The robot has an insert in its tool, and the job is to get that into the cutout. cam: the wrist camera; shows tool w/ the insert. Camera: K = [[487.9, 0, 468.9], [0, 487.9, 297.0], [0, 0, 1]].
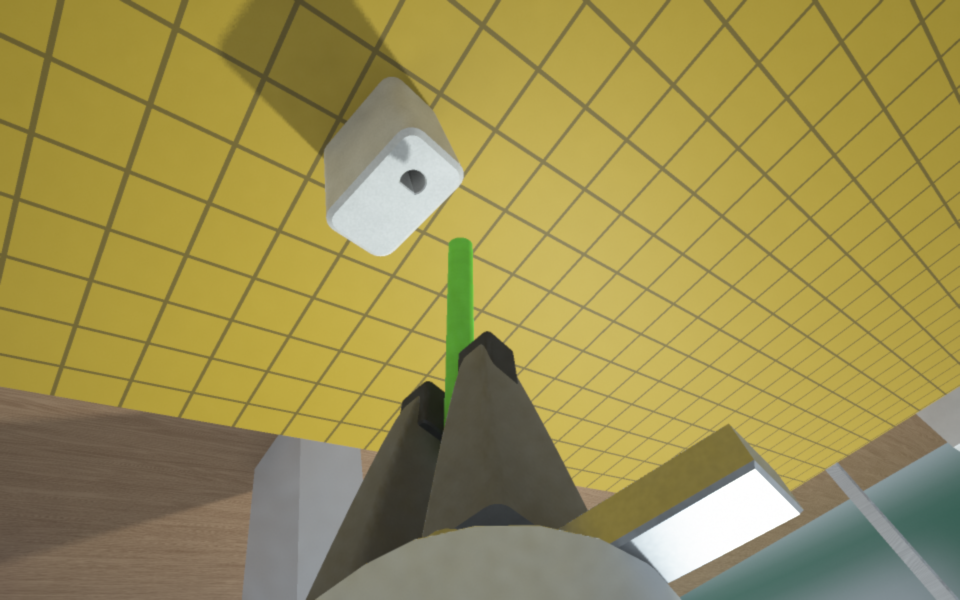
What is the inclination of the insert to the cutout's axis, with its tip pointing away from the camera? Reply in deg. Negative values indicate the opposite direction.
-10
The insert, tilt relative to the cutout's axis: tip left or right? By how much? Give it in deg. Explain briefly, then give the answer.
Tip at (460, 245)
30 mm back along its center line: (459, 334)
If it were straight, that would be at (487, 314)
The difference has a component of 32.8 px left
At about 4.02 px/mm, that's 32.8 / 4.02 = 8.2 mm
Its back end leans asin(8.2 / 30) = 16° that way, so its tip points right
Final answer: 16 degrees right
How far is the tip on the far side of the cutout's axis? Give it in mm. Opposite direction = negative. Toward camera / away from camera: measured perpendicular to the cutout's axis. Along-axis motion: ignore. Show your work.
Tip at (460, 245), cutout at (412, 182)
Gap along the axis ≈ 24.1 mm
Pushed straight in, it lands at (444, 204)
Its miss has a component of 31.0 px away from the camera
Scale that way ≈ 2.8 px/mm
Offset = 31.0 / 2.8 = 11.1 mm
Final answer: 11.1
